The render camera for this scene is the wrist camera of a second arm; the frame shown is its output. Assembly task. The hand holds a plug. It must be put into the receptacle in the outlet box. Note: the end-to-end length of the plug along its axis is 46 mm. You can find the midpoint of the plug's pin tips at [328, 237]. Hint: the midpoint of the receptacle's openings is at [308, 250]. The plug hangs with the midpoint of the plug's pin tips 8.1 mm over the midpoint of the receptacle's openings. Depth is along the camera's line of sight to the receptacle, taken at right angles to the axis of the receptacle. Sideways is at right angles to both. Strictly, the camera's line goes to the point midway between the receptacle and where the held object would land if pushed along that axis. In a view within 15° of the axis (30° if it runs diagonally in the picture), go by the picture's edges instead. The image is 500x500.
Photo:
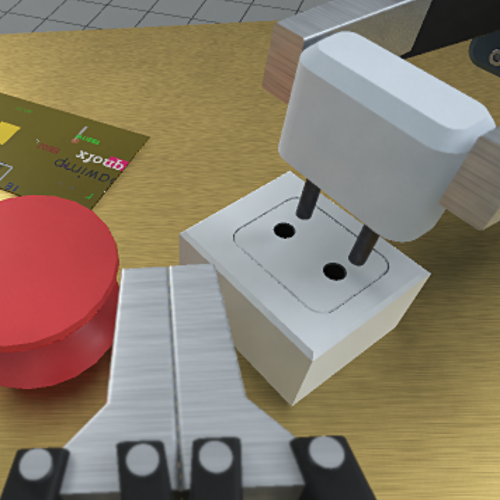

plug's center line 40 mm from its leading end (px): [384, 104]
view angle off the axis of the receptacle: 43°
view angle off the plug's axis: 44°
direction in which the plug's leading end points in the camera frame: [0.03, 0.56, 0.83]
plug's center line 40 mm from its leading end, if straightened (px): [378, 101]
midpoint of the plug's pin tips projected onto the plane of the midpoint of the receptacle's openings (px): [321, 256]
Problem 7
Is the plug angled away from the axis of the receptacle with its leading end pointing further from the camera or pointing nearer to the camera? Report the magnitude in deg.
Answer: further, 1°
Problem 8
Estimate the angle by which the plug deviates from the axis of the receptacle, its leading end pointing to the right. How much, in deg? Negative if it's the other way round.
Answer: -2
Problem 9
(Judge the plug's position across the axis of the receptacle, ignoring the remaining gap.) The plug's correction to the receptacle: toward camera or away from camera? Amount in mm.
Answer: Away from camera, 1 mm.
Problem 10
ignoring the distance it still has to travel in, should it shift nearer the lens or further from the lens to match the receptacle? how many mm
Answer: further from the lens, 1 mm
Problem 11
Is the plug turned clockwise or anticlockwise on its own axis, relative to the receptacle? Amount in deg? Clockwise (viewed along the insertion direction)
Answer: clockwise, 1°
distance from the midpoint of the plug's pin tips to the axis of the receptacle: 4 mm
